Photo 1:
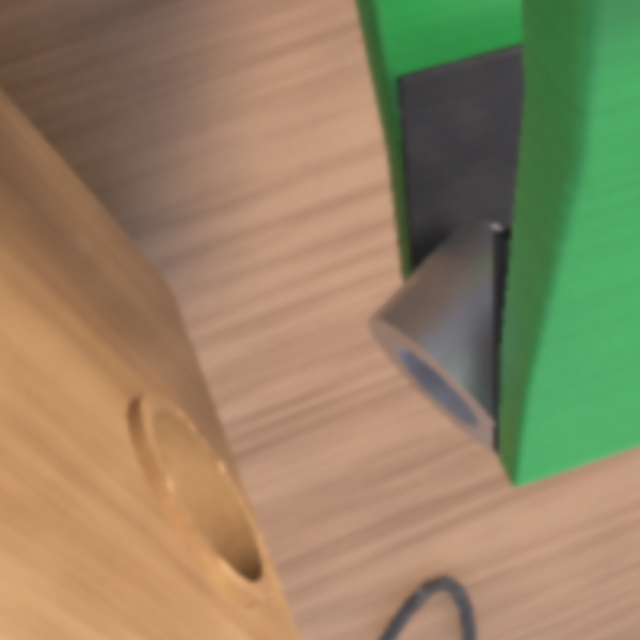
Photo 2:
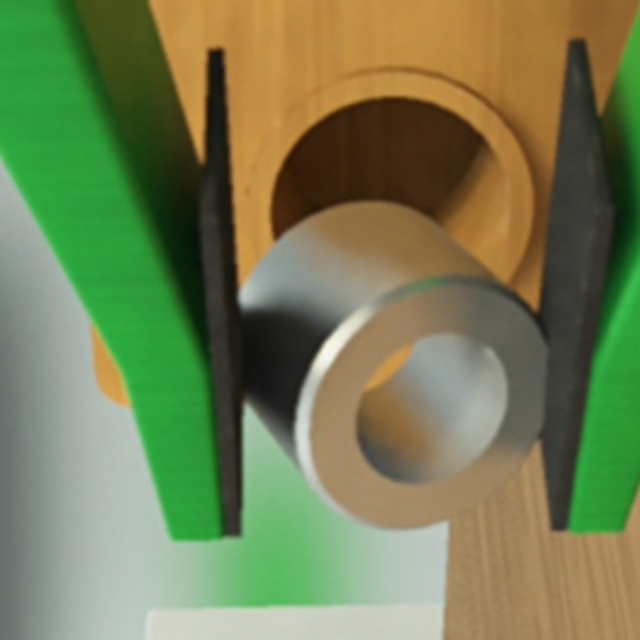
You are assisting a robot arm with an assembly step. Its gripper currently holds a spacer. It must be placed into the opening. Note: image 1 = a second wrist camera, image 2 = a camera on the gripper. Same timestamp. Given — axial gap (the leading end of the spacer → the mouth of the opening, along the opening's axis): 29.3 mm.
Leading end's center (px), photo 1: (437, 387)
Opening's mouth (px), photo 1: (209, 494)
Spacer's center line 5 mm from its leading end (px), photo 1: (468, 355)
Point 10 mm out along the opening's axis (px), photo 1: (283, 452)
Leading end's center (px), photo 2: (351, 326)
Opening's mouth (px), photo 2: (389, 214)
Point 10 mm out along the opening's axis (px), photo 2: (394, 255)
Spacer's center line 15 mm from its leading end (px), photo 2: (427, 405)
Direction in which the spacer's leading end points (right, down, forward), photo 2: [-0.35, -0.51, 0.78]
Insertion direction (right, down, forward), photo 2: [0.01, -0.55, 0.83]
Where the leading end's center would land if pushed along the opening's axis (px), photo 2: (344, 194)
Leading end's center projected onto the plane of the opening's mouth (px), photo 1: (210, 515)
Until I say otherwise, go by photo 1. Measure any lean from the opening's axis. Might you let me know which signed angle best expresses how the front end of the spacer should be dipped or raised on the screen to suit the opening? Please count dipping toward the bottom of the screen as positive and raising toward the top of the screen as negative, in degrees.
-16°
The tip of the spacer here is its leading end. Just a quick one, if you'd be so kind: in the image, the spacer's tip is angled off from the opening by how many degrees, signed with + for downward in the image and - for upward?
+16°
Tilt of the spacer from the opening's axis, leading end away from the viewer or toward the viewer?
Toward
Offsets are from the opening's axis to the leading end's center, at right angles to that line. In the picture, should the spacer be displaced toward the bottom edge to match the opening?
No
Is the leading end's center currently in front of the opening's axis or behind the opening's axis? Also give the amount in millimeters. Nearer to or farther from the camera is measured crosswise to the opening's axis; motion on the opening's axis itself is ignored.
In front, 4.4 mm
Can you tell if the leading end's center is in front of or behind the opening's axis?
In front
